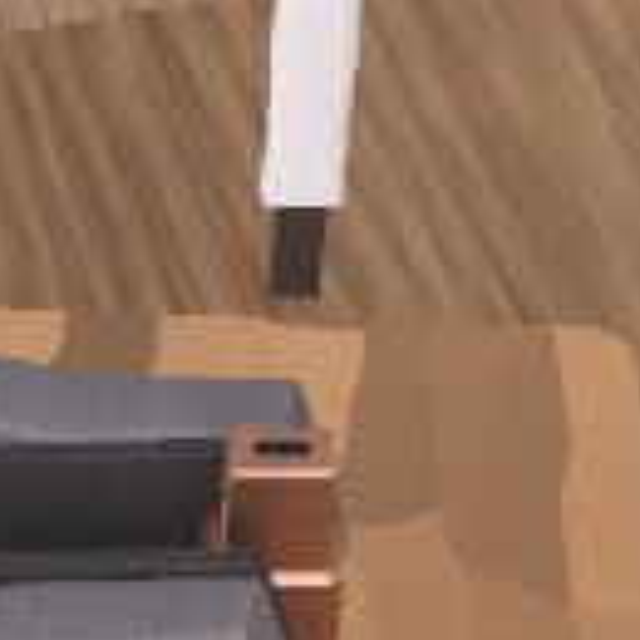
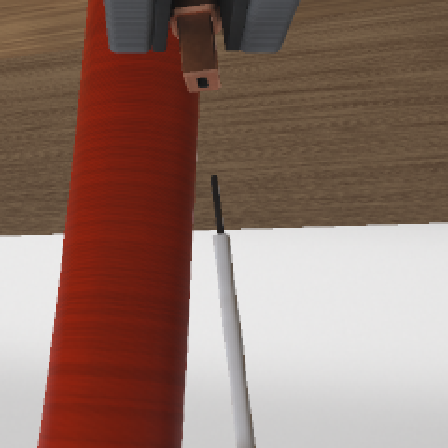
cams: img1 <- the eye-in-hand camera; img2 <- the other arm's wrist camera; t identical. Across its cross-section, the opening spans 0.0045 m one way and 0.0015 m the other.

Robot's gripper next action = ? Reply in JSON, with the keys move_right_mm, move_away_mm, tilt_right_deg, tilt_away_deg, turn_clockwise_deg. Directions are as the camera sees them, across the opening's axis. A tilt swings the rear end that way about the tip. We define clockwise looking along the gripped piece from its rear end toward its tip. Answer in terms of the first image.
{"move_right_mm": 0.1, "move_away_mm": 0.0, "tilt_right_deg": 0, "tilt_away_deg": 0, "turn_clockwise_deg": 0}

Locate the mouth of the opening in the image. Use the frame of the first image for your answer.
(282, 448)

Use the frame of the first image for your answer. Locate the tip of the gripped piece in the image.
(293, 292)

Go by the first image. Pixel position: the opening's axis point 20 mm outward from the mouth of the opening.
(298, 261)

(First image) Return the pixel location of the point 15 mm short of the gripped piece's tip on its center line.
(306, 140)

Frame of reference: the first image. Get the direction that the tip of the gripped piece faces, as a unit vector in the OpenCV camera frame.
[-0.01, 0.83, 0.55]

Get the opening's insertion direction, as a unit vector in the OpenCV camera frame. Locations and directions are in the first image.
[-0.01, 0.83, 0.55]

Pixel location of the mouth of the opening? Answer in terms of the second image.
(202, 82)

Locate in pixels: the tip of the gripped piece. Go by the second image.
(214, 178)

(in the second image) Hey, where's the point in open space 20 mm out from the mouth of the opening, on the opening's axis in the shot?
(216, 198)

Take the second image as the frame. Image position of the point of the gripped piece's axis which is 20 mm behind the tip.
(229, 304)

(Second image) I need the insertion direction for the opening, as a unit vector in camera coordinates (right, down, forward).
[-0.06, -0.93, 0.35]

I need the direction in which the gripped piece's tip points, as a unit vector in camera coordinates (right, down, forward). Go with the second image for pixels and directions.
[-0.06, -0.93, 0.35]

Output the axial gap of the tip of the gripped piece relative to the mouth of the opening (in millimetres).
16.7

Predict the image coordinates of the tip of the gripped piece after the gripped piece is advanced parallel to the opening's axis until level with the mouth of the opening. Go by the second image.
(202, 82)

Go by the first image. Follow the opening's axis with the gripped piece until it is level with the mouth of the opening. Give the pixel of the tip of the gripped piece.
(280, 448)

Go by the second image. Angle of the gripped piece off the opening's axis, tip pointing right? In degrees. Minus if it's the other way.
0
